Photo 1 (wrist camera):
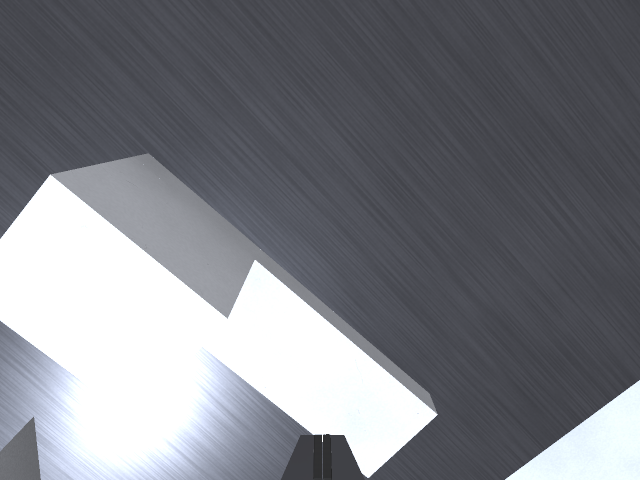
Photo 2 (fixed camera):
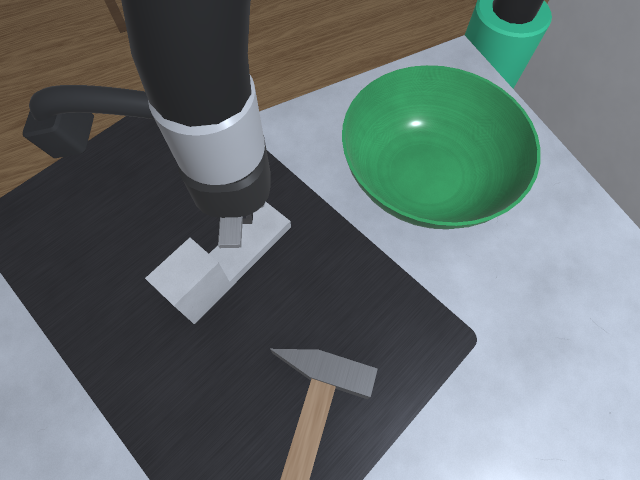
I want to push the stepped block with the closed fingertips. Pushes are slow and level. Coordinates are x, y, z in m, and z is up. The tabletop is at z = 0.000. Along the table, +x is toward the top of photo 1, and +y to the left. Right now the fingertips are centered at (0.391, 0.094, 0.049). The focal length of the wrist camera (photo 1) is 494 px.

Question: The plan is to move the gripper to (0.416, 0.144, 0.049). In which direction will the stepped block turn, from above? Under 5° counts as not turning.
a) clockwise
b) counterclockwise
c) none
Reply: a

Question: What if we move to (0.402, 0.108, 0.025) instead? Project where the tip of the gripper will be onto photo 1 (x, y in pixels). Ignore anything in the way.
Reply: (274, 372)

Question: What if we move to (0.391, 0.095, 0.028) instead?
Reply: (318, 410)

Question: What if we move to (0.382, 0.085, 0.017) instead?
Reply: (351, 416)

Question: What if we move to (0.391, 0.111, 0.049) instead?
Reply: (256, 458)
